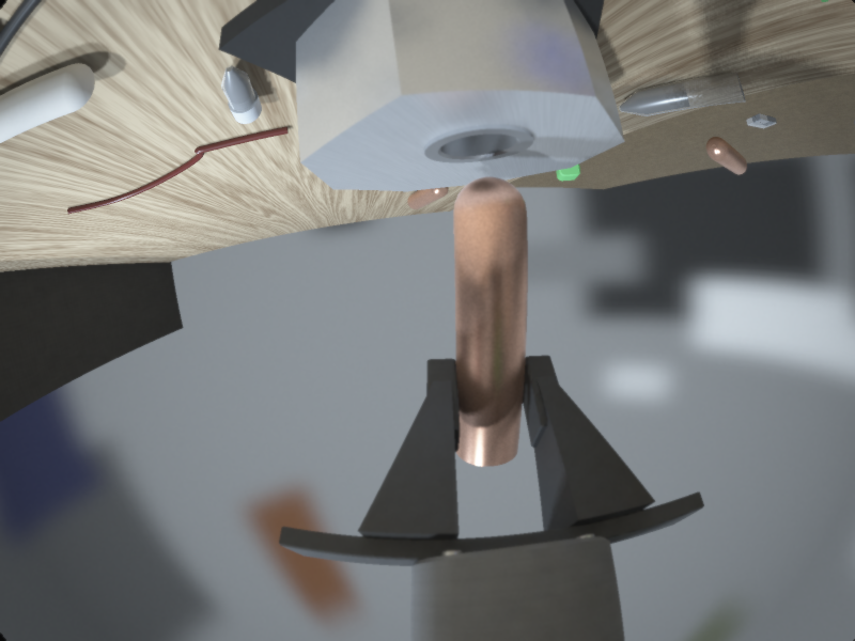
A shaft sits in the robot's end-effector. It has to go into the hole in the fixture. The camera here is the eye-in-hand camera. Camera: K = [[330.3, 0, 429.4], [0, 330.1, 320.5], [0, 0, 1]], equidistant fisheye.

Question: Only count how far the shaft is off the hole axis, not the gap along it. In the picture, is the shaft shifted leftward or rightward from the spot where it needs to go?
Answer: It's shifted rightward.
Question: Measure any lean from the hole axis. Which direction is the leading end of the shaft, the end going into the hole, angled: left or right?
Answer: right
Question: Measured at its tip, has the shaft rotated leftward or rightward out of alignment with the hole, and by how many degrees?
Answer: Rightward, 6°
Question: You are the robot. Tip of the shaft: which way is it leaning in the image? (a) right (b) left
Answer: a
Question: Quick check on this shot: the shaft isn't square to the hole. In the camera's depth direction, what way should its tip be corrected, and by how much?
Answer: Toward the camera, 2°
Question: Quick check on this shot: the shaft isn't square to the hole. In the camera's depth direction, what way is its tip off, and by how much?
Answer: Away from the camera, 2°
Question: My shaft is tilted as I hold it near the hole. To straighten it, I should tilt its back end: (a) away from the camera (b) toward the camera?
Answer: a
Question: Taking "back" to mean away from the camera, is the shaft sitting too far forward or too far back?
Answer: too far back
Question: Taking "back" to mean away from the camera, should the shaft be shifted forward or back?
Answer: forward
